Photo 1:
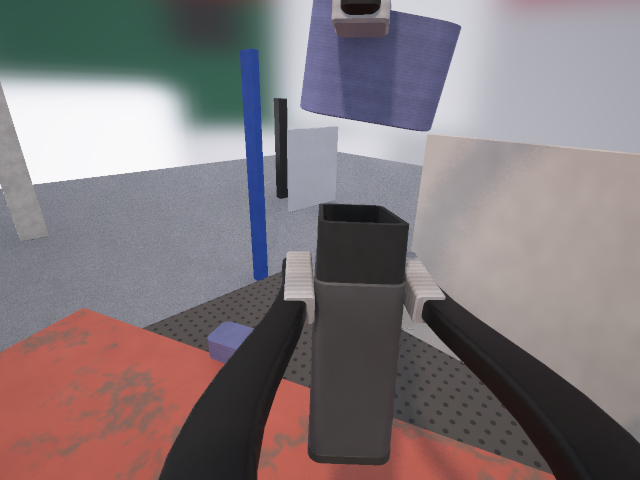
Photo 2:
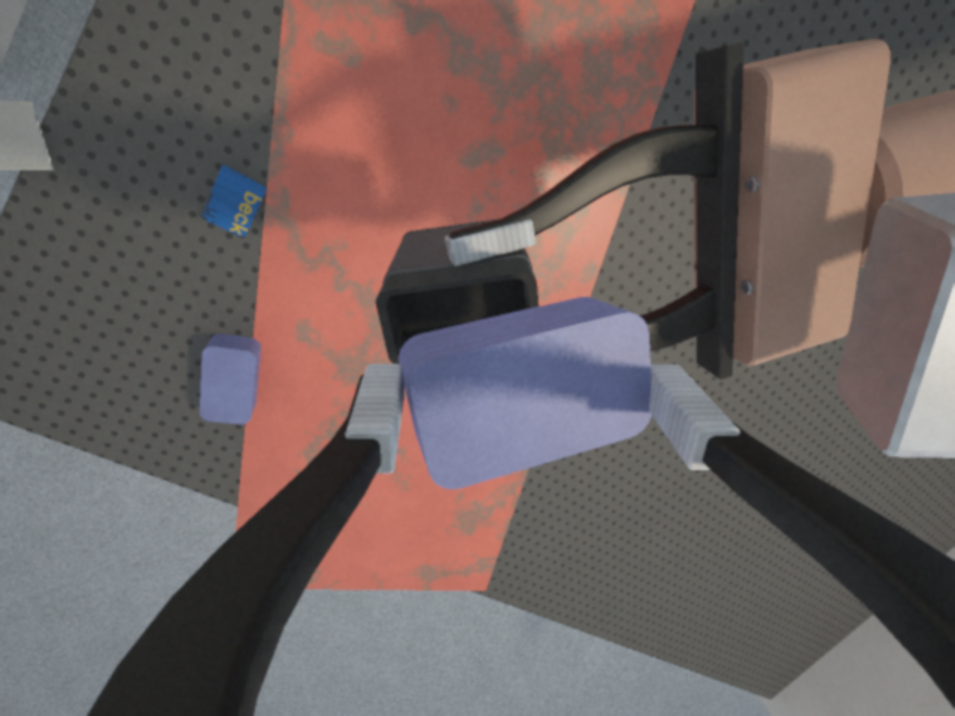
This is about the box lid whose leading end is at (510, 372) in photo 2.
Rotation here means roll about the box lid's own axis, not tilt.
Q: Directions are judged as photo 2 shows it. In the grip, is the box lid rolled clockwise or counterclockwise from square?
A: counterclockwise
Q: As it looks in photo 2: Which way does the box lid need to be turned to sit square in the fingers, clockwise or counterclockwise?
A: clockwise
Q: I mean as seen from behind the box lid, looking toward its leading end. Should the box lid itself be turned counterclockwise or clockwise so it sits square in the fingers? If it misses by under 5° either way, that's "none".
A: clockwise
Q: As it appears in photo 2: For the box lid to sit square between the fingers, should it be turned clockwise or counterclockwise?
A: clockwise
